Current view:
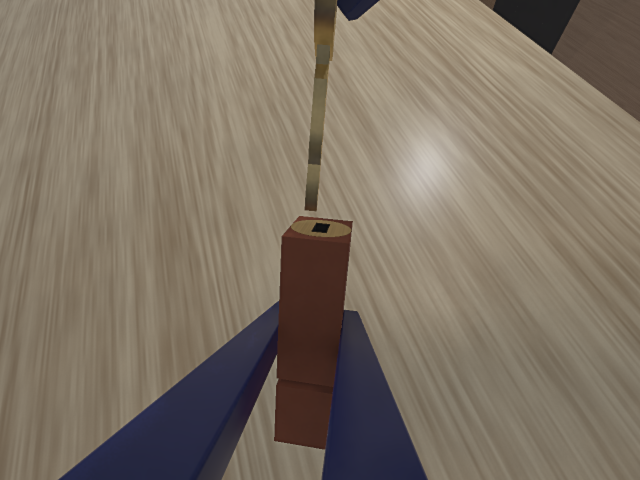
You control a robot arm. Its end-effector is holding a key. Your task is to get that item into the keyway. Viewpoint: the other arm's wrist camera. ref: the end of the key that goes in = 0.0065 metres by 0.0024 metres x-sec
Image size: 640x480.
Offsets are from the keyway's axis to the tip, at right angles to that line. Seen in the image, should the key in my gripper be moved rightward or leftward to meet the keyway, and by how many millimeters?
Rightward, 2 mm
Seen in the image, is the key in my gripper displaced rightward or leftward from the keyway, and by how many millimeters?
Leftward, 2 mm
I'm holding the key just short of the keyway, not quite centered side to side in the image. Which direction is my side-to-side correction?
Rightward.
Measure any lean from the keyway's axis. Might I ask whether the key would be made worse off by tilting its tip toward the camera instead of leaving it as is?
Yes
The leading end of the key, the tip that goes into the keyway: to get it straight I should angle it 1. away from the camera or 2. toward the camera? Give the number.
1
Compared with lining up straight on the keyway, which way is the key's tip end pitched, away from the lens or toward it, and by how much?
Toward the lens, 9°
